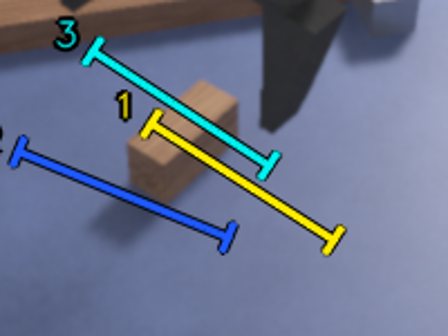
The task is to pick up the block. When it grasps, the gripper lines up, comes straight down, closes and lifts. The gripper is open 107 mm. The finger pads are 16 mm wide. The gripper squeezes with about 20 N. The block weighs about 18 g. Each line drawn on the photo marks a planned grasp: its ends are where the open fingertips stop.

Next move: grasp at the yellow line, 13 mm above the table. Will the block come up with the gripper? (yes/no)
yes
